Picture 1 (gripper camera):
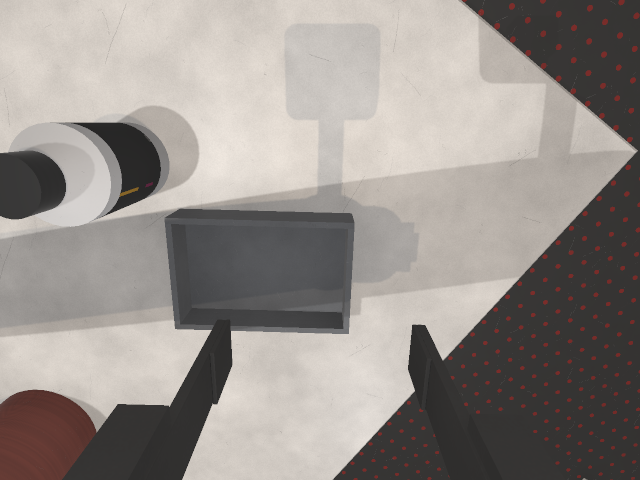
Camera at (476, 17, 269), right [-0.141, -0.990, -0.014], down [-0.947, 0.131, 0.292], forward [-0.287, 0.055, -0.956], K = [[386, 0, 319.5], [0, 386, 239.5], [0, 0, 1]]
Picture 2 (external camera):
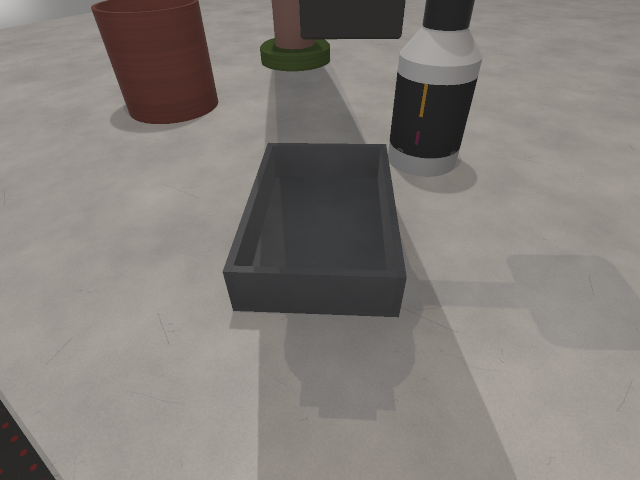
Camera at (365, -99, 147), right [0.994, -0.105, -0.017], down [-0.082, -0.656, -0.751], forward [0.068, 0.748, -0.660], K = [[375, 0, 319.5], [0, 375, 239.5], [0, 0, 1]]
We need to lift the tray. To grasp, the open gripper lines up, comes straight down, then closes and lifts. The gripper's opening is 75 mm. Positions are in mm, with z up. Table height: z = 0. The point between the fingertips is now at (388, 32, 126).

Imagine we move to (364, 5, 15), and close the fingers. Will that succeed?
Yes.

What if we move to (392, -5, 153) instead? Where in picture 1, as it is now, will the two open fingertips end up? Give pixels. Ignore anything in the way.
(314, 363) and (531, 369)

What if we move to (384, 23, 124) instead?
(254, 345) and (429, 350)

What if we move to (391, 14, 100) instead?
(277, 302) and (434, 306)

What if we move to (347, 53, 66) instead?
(234, 352) and (359, 355)
